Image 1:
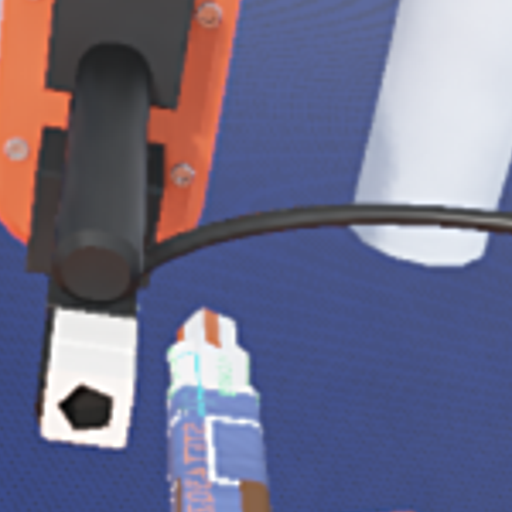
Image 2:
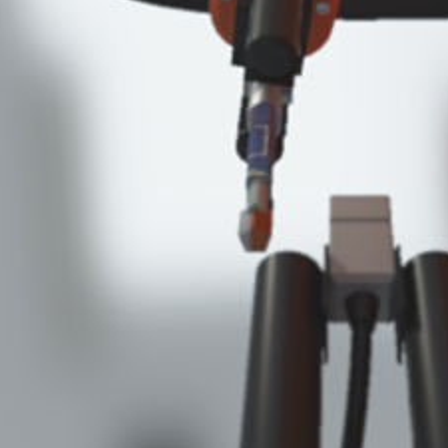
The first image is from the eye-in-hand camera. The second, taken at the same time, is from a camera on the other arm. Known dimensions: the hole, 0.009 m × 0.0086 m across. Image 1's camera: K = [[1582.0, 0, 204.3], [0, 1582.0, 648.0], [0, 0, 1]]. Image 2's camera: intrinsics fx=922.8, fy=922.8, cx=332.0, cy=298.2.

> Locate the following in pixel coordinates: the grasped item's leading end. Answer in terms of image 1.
(207, 333)
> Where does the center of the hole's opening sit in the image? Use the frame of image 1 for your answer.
(87, 409)
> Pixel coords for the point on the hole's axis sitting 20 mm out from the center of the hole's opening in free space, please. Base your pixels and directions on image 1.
(80, 489)
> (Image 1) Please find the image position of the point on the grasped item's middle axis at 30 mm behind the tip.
(216, 460)
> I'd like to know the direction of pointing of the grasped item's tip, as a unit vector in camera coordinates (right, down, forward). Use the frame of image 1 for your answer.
[-0.04, -0.66, 0.75]
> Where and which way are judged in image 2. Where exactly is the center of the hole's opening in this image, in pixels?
(359, 220)
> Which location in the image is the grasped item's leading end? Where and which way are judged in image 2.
(255, 241)
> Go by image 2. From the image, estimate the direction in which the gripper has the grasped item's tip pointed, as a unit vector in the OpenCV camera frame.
[0.02, 0.66, -0.75]
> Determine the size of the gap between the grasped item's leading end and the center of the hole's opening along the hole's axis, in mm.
10.8 mm
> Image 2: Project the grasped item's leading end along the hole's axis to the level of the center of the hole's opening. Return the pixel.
(251, 274)
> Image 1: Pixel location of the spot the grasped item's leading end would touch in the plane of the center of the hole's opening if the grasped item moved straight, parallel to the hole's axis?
(206, 292)
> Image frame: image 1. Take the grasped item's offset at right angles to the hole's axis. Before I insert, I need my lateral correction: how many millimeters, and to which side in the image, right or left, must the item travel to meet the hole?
16.5 mm, left
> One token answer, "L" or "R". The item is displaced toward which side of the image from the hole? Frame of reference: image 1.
R
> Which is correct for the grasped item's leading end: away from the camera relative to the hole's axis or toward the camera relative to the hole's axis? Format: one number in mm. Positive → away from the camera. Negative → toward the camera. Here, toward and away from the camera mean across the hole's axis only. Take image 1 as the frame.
-20.3
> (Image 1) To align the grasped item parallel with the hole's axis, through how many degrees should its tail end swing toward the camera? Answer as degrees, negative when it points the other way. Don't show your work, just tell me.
-1
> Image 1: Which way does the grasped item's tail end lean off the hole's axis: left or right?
right
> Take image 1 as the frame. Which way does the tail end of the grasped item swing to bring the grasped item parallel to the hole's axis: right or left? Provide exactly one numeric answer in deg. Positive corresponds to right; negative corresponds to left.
-2
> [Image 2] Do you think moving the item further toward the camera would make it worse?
No
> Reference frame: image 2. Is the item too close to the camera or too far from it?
Too far
